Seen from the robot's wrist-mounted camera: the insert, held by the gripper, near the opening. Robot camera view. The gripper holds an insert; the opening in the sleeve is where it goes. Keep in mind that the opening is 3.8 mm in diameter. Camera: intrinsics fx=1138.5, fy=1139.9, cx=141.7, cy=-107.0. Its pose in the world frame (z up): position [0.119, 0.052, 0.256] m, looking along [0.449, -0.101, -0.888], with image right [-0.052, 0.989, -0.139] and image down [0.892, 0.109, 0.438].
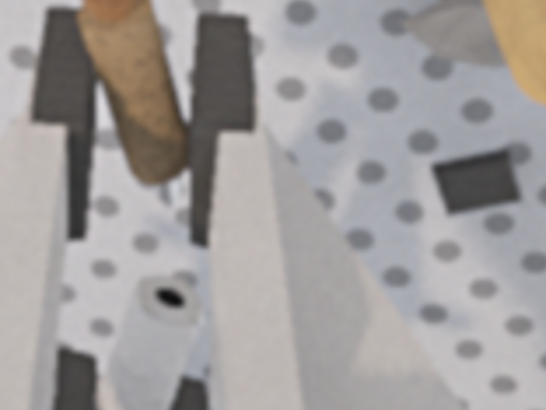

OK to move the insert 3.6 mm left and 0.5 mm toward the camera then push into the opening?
No. That move goes the wrong way. Swing the insert's tail end 24° right and 23° away from the camera, pivoting on its tip. Move the insert 3.6 mm right and 0.5 mm toward the camera. Then slide it straight in.

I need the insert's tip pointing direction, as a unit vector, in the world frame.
[0.96, 0.25, -0.15]

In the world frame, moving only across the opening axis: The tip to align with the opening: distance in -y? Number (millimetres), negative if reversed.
-3.5

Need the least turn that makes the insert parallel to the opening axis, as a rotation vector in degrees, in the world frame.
[1, -19, -27]

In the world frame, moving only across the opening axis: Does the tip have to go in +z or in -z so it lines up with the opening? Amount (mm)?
+z, 1.0 mm

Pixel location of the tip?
(173, 201)

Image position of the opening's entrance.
(170, 297)

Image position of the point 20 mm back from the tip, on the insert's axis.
(138, 85)

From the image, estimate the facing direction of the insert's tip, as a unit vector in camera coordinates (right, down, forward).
[0.22, 0.81, 0.54]

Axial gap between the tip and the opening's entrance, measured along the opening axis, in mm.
12.7 mm

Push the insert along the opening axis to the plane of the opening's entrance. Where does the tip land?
(144, 284)

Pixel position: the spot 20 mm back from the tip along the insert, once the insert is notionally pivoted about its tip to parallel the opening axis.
(223, 62)
